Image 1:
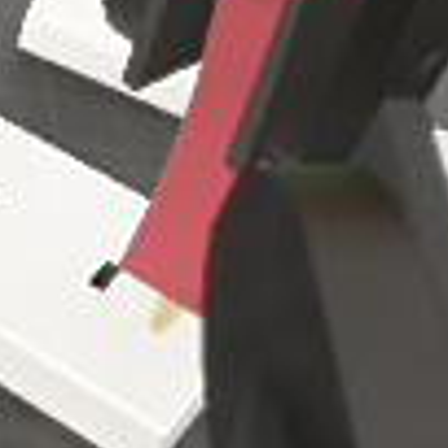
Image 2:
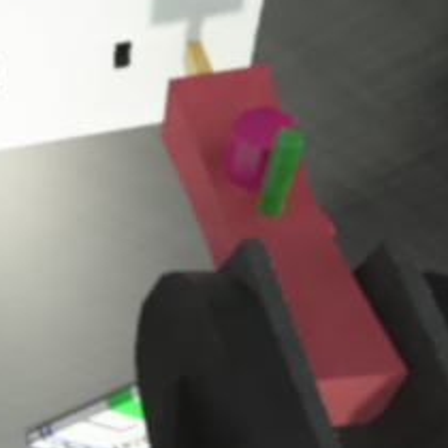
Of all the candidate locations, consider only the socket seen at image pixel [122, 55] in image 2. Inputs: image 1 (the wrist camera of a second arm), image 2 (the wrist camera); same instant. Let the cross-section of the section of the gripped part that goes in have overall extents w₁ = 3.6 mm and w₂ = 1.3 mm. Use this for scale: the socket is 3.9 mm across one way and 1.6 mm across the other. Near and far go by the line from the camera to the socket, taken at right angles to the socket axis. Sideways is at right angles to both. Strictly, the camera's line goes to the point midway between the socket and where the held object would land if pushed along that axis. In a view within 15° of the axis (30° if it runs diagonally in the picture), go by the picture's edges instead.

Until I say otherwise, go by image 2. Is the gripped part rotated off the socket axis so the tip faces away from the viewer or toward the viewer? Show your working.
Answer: If it were straight, the gripped part would be seen about 51° from end-on
It's seen about 49° from end-on
Its tail end leans 51 - 49 = 2° toward the viewer, so its tip points away from the viewer
Answer: away

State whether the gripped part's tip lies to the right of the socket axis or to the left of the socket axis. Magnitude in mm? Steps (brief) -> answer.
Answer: Tip at (191, 53), socket at (122, 55)
Gap along the axis ≈ 0.2 mm
Pushed straight in, it lands at (191, 52)
Its miss has a component of 66.0 px to the right
Scale that way ≈ 11.59 px/mm
Offset = 66.0 / 11.59 = 5.7 mm
Answer: 5.7 mm right

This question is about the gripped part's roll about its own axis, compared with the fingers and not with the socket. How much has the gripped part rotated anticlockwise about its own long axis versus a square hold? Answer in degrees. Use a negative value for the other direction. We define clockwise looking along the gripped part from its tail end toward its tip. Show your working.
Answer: Across its tip, its midline runs from (184, 55) to (199, 52)
Square in the fingers, that would run from (184, 53) to (199, 54)
So it's rolled about 14° anticlockwise
Answer: 14

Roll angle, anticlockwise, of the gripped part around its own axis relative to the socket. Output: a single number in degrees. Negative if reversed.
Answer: -2
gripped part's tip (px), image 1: (163, 321)
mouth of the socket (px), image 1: (105, 275)
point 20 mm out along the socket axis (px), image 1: (165, 103)
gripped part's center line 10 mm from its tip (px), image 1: (197, 235)
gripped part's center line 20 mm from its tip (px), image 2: (260, 228)
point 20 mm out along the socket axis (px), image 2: (178, 234)
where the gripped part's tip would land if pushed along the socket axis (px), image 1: (162, 322)
